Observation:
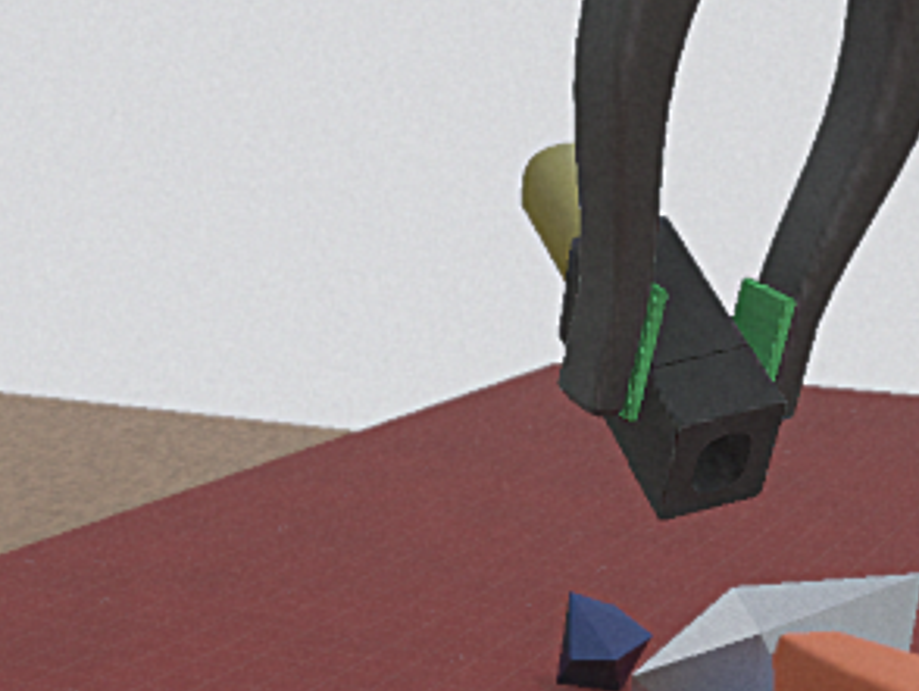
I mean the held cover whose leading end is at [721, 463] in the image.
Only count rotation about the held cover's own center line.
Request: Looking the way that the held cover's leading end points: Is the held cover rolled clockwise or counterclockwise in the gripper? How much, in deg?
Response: 19.4 deg clockwise

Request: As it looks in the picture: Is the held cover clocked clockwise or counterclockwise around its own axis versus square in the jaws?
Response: Counterclockwise

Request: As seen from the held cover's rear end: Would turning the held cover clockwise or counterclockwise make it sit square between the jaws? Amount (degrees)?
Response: 19.4 deg counterclockwise

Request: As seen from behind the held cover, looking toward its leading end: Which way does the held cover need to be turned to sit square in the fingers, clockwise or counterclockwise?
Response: Counterclockwise
